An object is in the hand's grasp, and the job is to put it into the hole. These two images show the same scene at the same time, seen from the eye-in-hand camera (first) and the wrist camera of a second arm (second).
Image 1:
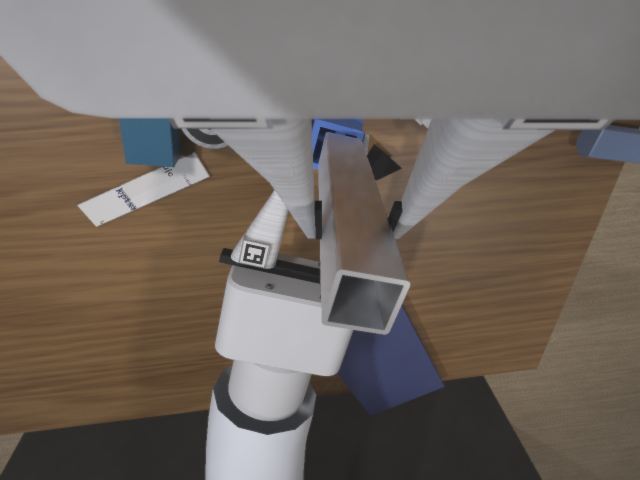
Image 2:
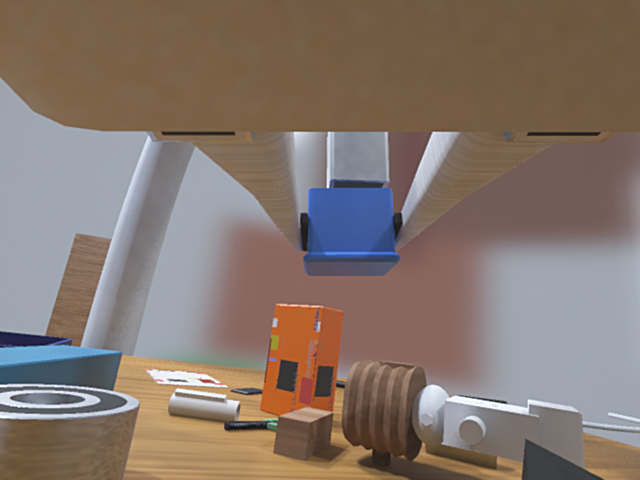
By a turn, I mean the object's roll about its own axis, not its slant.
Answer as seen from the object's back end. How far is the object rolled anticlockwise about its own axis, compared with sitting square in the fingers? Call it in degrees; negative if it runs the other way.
-13
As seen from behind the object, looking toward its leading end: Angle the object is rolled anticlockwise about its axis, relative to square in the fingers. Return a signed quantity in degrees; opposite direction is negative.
-13
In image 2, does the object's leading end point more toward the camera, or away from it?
toward
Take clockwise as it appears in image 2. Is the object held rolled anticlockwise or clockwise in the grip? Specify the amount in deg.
anticlockwise, 13°
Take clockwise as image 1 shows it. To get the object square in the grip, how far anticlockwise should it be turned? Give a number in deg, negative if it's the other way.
13
